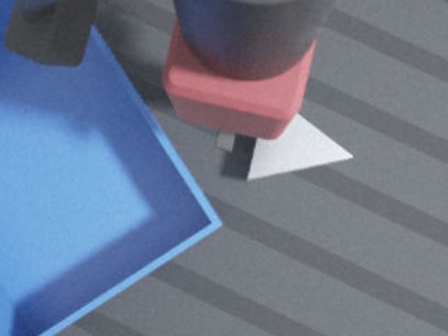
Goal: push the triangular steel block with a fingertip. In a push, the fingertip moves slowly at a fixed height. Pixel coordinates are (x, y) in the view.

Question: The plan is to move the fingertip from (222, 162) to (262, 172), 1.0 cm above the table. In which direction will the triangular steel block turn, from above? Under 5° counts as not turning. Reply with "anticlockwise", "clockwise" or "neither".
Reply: anticlockwise
